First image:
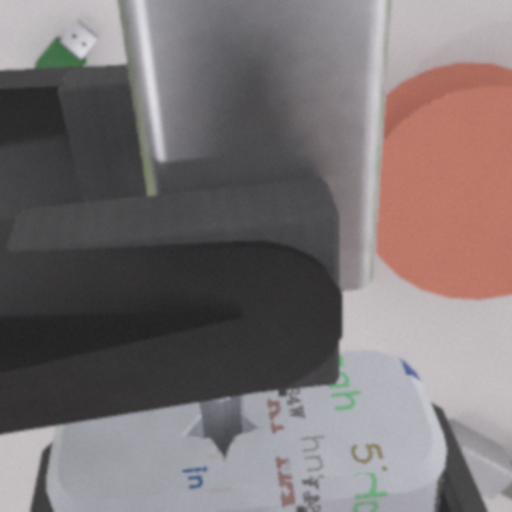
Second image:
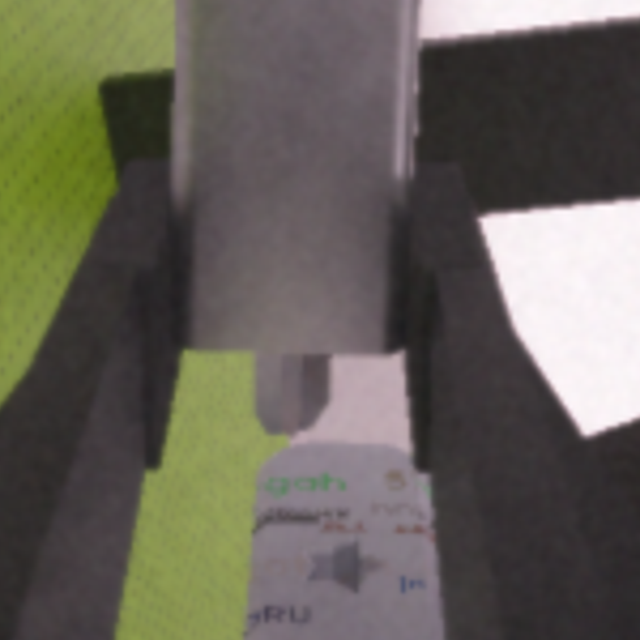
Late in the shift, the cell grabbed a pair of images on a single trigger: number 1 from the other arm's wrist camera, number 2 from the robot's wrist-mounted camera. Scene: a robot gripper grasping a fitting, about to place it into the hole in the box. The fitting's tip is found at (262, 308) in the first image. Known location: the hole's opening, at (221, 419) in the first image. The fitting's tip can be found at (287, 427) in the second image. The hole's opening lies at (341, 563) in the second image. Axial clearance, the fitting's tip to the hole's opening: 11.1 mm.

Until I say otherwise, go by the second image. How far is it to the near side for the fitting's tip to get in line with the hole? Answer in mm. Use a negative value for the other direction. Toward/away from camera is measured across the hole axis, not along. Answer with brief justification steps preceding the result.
The second image: tip at (287, 427), hole at (341, 563)
The first image: tip at (262, 308), hole at (221, 419)
Let g be the gap along the axis, d the offset away from the second image's camera, and s the offset to the right in the second image
s ≈ -5.3 mm
In the second image it looks 12.6 mm out along the axis: 0.83 g + 0.55 d + 0.01 s = 12.6
In the first image it looks 6.2 mm across the axis (right is positive): 1.0 d - 0.04 s = 6.2
Solving: g = 11.3 mm, d = 6.0 mm
Answer: 6.0
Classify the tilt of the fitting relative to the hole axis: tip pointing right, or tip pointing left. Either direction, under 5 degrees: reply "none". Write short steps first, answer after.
Tip at (287, 427)
30 mm back along its center line: (295, 132)
If it were straight, that would be at (288, 133)
The difference has a component of 6.8 px right
At about 10.97 px/mm, that's 6.8 / 10.97 = 0.6 mm
Its tail end leans asin(0.6 / 30) = 1° that way, so its tip points left
Answer: none
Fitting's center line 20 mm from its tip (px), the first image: (254, 166)
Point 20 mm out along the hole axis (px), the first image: (204, 291)
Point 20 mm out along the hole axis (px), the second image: (344, 374)
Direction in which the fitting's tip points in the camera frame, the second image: [-0.03, 0.96, 0.29]
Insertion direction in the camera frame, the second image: [-0.01, 0.95, 0.30]
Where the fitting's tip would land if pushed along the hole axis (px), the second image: (286, 528)
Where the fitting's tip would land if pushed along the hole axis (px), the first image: (266, 374)
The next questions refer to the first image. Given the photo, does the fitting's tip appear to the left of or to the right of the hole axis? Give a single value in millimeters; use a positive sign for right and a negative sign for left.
5.9
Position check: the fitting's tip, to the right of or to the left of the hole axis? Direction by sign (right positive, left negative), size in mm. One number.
5.9
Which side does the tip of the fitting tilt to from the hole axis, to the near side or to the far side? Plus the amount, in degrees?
1 degree to the far side
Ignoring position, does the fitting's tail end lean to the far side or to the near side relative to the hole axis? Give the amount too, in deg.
1 degree to the near side
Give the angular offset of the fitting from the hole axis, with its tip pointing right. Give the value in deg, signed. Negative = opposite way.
-1
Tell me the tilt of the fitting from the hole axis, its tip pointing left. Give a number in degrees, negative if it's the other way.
1
